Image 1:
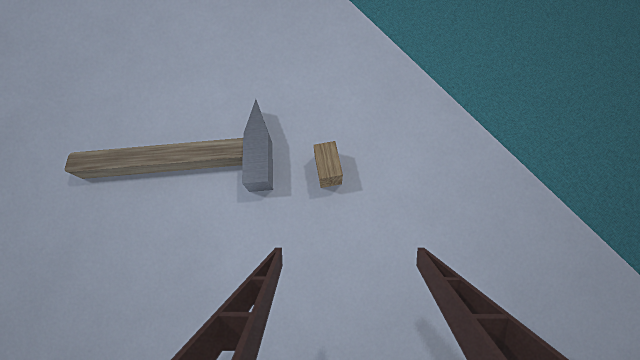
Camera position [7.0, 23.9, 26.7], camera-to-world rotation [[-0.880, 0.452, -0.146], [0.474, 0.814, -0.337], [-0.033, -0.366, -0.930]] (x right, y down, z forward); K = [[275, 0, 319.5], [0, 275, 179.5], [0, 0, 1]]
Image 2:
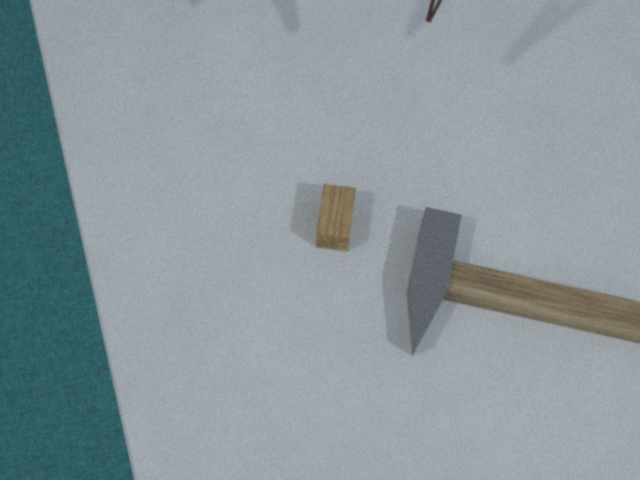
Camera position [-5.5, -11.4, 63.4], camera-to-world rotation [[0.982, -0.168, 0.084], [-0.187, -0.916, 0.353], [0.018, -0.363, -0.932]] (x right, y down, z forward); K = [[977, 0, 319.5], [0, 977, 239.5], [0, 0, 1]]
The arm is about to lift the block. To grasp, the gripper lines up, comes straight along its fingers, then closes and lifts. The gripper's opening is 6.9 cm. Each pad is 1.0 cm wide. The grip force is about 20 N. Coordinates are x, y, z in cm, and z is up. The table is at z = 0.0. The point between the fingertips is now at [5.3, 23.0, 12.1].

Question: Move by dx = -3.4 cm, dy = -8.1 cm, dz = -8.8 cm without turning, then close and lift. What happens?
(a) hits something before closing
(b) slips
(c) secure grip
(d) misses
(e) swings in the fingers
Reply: d

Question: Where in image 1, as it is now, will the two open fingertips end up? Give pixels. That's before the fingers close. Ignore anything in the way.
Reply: [293, 170] and [367, 169]

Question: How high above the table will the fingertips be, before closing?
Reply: 3.3 cm

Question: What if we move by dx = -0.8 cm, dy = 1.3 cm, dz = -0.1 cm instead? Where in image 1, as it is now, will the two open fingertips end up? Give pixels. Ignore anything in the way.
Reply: [306, 271] and [444, 272]

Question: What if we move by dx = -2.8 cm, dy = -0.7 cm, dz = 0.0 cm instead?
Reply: [322, 218] and [452, 218]

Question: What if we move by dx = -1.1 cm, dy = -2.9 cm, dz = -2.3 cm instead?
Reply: [284, 211] and [393, 210]

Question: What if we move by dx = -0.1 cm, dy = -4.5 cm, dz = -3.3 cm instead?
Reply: [263, 200] and [364, 199]
